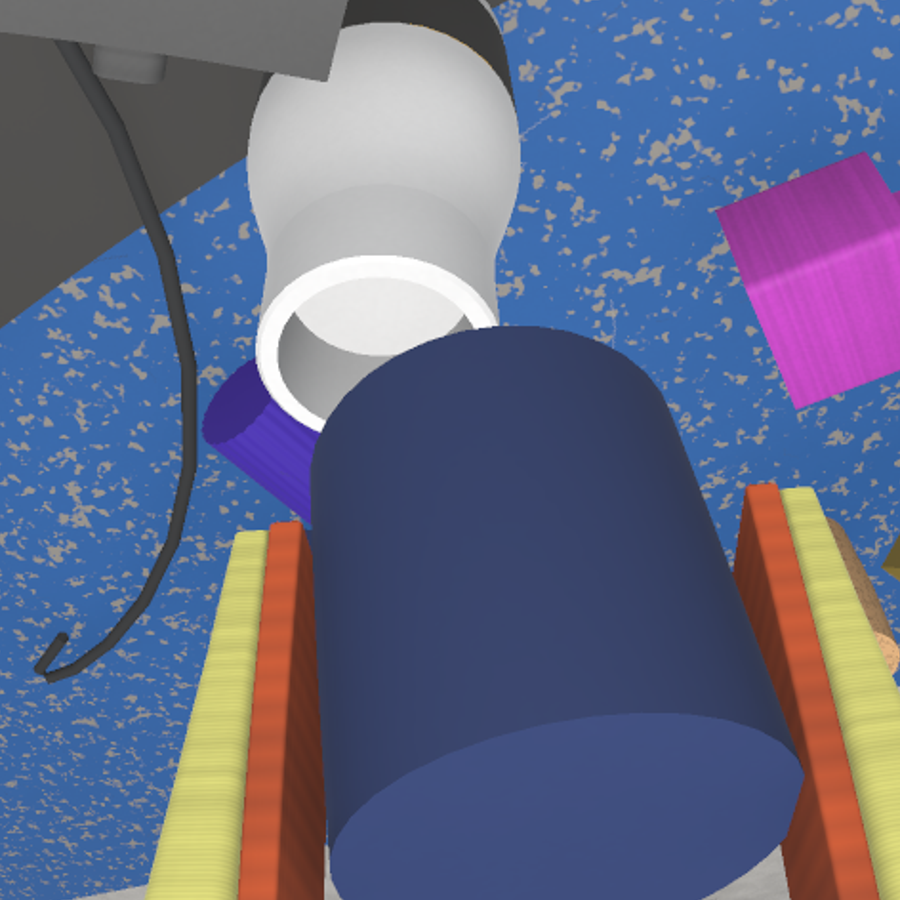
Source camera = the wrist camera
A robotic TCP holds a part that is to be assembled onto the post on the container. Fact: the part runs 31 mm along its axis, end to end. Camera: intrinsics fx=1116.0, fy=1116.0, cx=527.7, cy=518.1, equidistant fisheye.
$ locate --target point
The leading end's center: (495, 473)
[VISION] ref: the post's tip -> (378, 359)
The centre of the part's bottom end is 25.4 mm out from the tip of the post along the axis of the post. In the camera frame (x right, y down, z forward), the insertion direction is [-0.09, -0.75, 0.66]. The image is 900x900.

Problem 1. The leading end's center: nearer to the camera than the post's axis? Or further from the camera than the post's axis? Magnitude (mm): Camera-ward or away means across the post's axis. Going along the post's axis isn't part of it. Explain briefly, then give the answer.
Leading end at (495, 473), post at (378, 359)
Gap along the axis ≈ 25.4 mm
Pushed straight on, it lands at (477, 269)
Its miss has a component of 86.8 px nearer to the camera
Scale that way ≈ 8.47 px/mm
Offset = 86.8 / 8.47 = 10.2 mm
Answer: nearer, 10.2 mm

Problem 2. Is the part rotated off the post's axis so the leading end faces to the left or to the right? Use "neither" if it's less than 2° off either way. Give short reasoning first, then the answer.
Leading end at (495, 473)
30 mm back along its center line: (570, 839)
If it were straight, that would be at (530, 855)
The difference has a component of 38.7 px to the right
At about 17.6 px/mm, that's 38.7 / 17.6 = 2.2 mm
Its rear end leans asin(2.2 / 30) = 4° that way, so its leading end points to the left
Answer: left

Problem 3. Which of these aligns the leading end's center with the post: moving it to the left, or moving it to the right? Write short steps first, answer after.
Leading end at (495, 473), post at (378, 359)
Gap along the axis ≈ 25.4 mm
Pushed straight on, it lands at (477, 269)
Its miss has a component of 100.9 px to the right
Scale that way ≈ 10.82 px/mm
Offset = 100.9 / 10.82 = 9.3 mm
Answer: left

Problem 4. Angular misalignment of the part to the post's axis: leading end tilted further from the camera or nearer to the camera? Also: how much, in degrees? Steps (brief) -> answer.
If it were straight, the part would be seen about 46° from end-on
It's seen about 44° from end-on
Its rear end leans 46 - 44 = 2° nearer to the camera, so its leading end points further from the camera
Answer: further, 2°

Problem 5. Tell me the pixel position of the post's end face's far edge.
(384, 443)

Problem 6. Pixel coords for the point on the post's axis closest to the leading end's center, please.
(376, 567)
